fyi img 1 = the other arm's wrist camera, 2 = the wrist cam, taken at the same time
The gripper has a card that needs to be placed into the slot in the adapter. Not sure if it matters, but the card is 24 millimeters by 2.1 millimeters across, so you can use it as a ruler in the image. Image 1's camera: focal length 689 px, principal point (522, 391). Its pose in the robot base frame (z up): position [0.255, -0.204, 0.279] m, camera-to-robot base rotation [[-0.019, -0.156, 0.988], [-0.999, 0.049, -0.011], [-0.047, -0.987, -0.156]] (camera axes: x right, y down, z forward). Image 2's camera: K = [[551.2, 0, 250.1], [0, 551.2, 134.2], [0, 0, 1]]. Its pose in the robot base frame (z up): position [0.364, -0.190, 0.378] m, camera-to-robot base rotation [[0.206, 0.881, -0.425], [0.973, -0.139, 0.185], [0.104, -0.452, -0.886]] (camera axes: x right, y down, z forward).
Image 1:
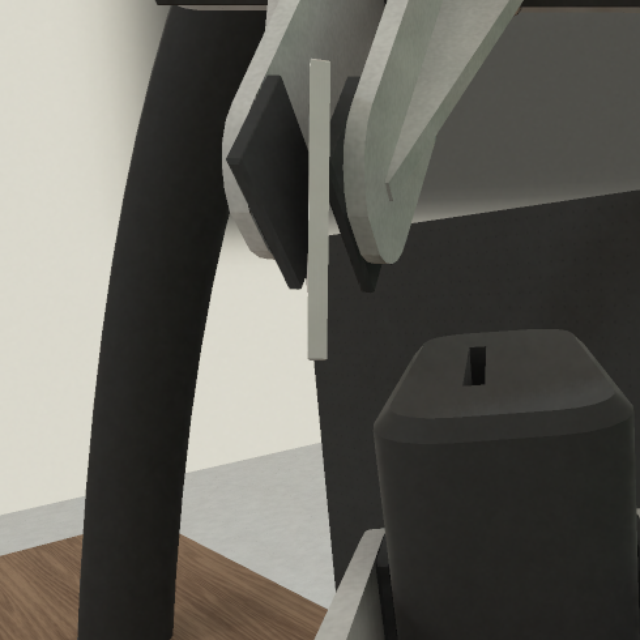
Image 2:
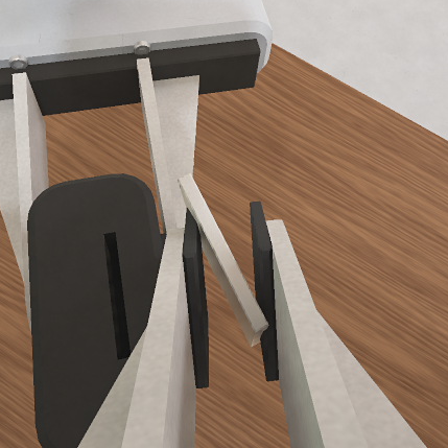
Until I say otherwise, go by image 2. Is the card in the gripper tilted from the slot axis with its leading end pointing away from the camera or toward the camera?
Away
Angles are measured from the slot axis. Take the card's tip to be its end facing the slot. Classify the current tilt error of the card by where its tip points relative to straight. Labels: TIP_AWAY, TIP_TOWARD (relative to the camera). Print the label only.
TIP_AWAY
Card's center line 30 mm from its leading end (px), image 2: (221, 251)
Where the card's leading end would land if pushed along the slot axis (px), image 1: (318, 369)
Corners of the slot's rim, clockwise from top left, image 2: (103, 234), (115, 231), (131, 356), (117, 359)
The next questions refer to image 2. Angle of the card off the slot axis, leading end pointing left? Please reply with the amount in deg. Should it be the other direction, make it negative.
-6
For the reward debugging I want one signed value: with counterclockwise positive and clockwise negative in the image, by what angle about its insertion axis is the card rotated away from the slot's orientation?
15°
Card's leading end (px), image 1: (315, 351)
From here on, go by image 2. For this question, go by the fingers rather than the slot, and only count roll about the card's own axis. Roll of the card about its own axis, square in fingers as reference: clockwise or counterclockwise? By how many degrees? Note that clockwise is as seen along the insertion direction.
Counterclockwise, 23°
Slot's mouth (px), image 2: (116, 292)
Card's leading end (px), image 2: (226, 285)
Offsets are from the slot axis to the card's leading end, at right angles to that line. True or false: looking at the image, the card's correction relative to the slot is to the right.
False
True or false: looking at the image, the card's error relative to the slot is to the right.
True
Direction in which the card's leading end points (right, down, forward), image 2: [-0.02, 0.41, 0.91]
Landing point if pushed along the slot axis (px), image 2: (225, 288)
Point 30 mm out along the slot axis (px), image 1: (455, 106)
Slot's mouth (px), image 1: (475, 363)
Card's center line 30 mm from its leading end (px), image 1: (318, 107)
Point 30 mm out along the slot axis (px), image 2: (95, 233)
